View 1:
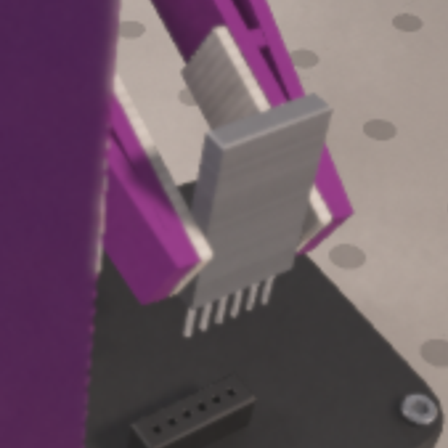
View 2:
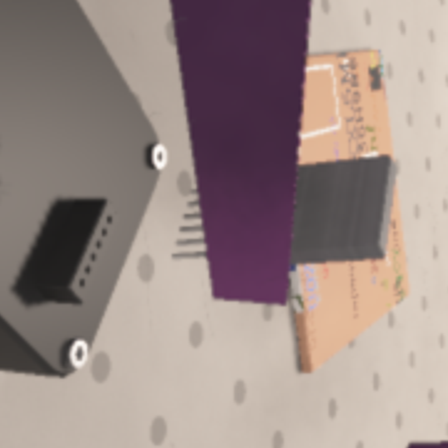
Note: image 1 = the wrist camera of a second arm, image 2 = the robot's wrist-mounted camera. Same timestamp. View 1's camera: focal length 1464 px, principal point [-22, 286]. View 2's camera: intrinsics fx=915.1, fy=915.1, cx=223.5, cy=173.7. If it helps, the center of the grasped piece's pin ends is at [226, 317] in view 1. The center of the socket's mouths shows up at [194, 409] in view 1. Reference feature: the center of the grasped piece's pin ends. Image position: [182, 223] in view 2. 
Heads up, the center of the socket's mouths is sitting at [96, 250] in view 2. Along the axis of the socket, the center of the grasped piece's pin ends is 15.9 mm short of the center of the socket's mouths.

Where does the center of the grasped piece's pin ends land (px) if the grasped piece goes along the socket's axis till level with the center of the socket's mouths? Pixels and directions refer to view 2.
[99, 221]

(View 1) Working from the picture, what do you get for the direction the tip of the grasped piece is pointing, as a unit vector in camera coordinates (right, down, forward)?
[-0.03, 0.70, 0.71]

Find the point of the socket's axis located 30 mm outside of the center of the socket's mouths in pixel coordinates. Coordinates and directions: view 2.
[261, 258]

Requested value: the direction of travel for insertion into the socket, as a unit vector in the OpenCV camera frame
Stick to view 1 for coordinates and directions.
[-0.01, 0.63, 0.78]

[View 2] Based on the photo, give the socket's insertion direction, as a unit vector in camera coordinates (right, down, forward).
[-0.90, 0.00, 0.44]

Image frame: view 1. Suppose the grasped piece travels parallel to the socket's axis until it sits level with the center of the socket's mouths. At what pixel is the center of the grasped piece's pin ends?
[210, 385]

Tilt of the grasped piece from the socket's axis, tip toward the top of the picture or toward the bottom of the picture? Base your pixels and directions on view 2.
down

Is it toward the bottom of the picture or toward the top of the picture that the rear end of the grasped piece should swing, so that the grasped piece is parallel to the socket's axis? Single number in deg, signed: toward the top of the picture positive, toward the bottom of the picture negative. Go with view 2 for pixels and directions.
-6

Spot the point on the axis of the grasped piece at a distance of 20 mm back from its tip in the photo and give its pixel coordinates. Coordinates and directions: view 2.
[298, 213]
